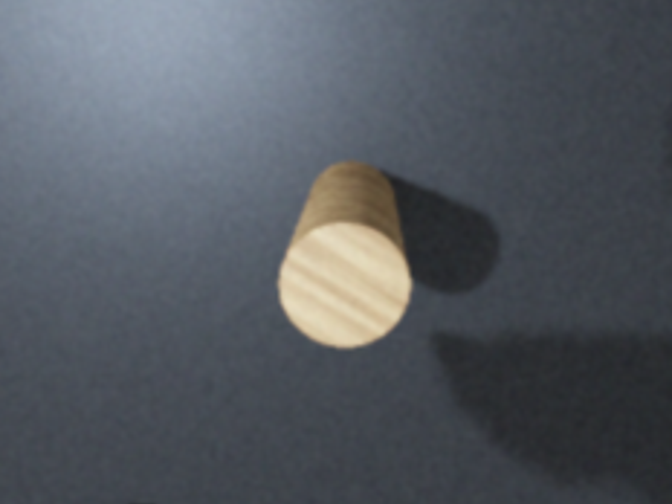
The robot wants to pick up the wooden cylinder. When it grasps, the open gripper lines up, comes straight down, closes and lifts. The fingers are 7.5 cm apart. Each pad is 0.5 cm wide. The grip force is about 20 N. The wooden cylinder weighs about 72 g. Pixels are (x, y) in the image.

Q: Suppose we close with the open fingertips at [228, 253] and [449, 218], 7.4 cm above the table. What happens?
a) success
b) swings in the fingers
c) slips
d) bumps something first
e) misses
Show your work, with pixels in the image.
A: Way in: clear.
The fingers overlap it by 3.8 cm from their tips.
Width at the pads: 3.6 cm
Once gripped, the pads press on it head-on.
Weight: about 72 g
Center of mass: [349, 236], 0.6 cm horizontally from the middle of where it's gripped
The pads can hold that.
Answer: a
